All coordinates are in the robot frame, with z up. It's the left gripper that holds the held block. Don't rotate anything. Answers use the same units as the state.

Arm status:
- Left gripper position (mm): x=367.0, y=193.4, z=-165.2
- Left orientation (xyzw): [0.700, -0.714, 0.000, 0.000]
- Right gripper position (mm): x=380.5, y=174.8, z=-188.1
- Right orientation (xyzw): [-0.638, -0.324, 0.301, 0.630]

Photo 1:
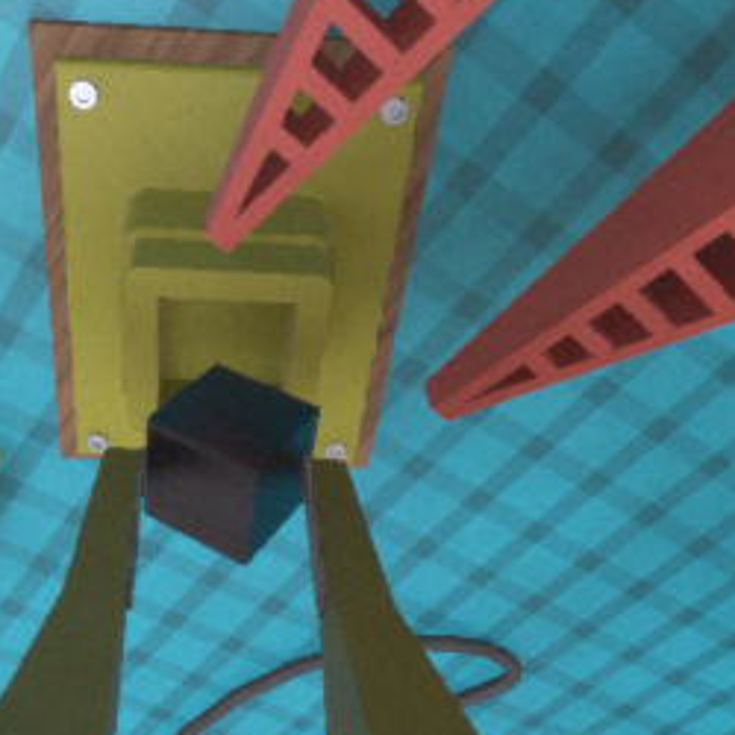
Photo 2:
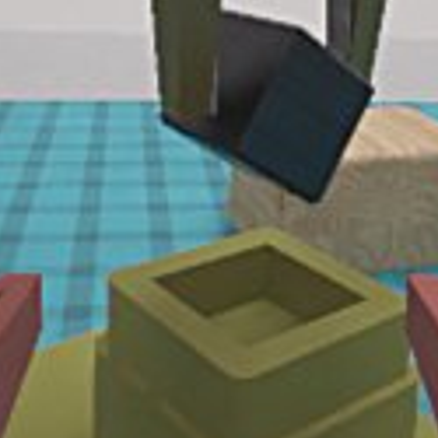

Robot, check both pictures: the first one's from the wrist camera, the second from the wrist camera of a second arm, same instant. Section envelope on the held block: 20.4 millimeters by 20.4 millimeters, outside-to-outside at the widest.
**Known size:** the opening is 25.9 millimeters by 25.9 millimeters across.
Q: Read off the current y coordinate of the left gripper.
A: 193.4
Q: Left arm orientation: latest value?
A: [0.700, -0.714, 0.000, 0.000]
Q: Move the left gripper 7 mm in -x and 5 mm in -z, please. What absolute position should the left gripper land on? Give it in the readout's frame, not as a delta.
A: x=360.0, y=193.4, z=-170.2
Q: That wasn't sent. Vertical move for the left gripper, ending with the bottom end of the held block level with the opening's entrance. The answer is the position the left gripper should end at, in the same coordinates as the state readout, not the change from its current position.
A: x=367.0, y=193.4, z=-188.4
